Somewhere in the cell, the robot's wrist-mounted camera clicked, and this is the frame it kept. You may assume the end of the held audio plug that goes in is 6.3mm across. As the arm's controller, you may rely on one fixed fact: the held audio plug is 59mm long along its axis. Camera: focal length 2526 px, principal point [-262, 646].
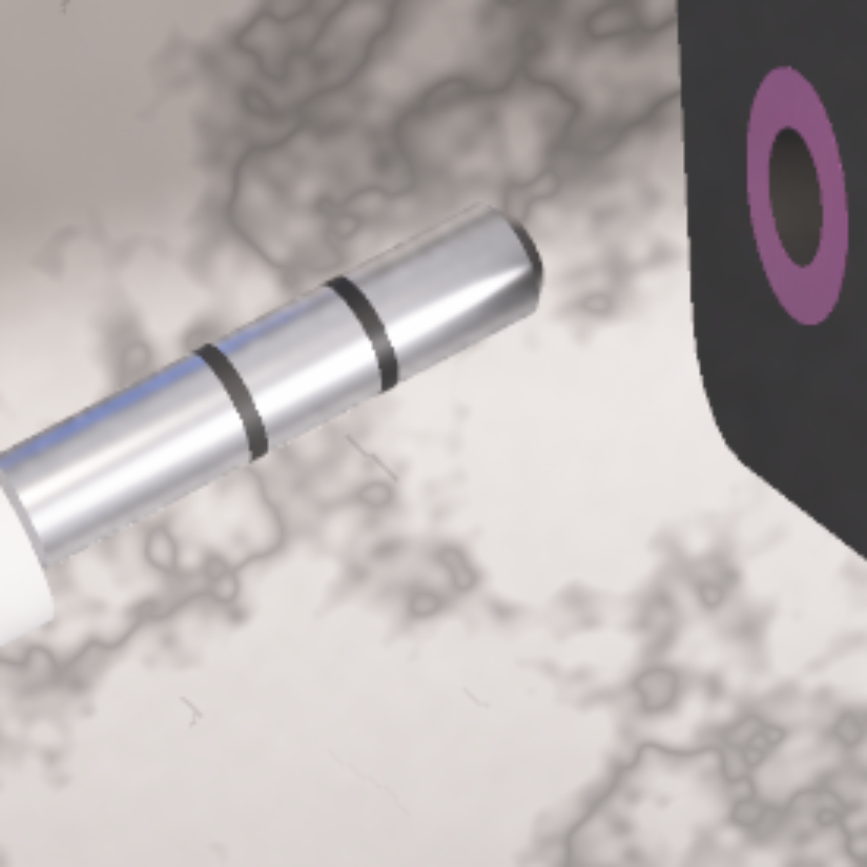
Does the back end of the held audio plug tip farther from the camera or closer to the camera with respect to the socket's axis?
closer

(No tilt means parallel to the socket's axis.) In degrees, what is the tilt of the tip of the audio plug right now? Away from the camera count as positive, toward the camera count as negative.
+7.9°

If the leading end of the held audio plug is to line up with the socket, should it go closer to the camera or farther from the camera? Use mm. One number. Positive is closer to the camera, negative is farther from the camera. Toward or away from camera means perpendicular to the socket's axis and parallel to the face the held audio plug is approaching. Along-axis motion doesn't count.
3

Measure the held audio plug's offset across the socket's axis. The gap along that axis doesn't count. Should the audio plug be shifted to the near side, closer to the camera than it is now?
Yes

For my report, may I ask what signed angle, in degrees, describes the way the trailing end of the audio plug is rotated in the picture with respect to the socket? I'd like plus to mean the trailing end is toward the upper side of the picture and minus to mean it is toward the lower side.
-17.4°

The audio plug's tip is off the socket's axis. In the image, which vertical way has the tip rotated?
Up
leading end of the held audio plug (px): [519, 251]
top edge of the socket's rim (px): [786, 126]
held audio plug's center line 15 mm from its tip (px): [261, 386]
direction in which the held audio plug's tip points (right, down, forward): [0.89, -0.46, 0.04]
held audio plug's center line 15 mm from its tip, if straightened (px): [226, 302]
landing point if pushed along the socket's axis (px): [773, 206]
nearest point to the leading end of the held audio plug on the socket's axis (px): [534, 242]
